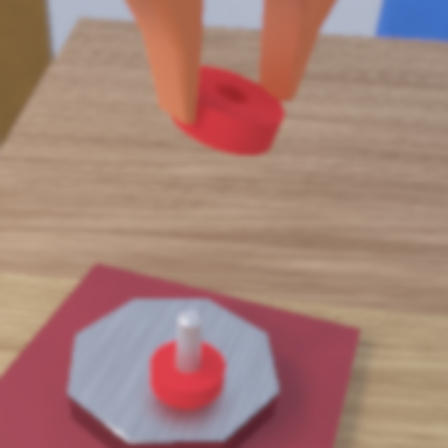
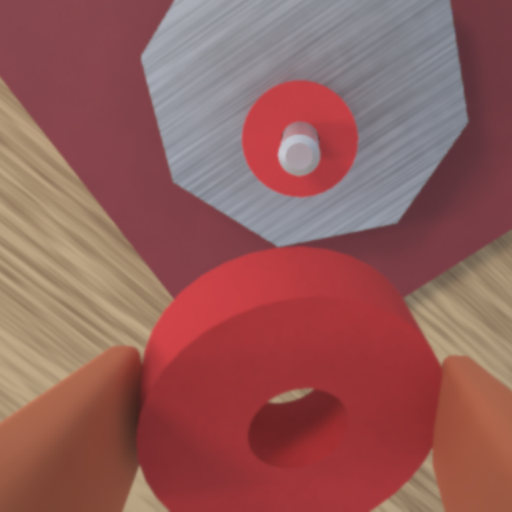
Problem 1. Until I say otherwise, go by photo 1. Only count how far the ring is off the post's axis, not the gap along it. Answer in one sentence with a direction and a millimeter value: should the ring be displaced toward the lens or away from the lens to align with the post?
It should be displaced 11.1 mm away from the lens.

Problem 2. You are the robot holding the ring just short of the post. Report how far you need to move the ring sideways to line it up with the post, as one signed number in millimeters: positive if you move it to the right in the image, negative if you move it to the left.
-7.5 mm

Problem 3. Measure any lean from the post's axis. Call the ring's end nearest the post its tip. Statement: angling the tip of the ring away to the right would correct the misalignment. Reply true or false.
true

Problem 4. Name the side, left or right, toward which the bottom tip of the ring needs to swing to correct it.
right

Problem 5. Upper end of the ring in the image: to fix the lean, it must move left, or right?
left
